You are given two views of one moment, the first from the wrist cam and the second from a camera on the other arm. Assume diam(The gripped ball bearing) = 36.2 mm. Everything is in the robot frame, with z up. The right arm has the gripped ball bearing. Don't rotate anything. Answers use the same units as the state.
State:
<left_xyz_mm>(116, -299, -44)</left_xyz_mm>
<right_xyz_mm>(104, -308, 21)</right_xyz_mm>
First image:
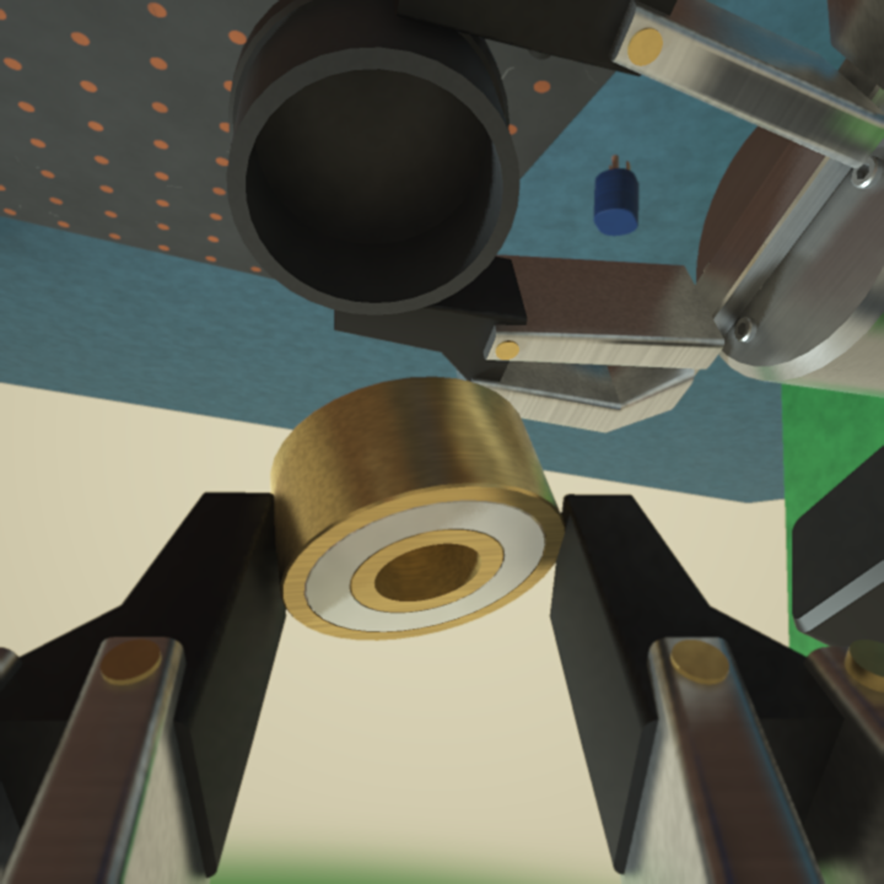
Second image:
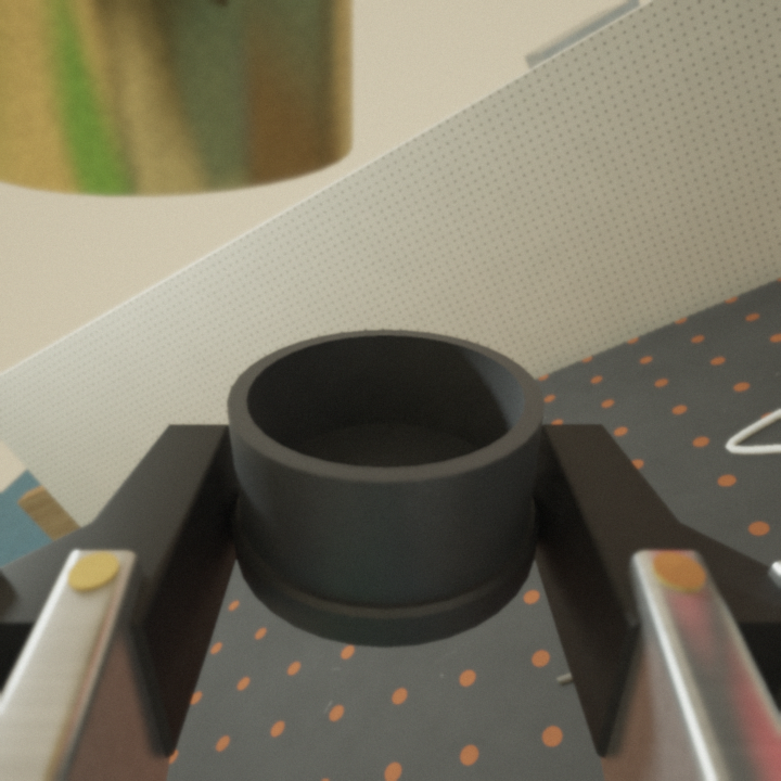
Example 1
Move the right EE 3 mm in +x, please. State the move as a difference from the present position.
(3, 0, 0)
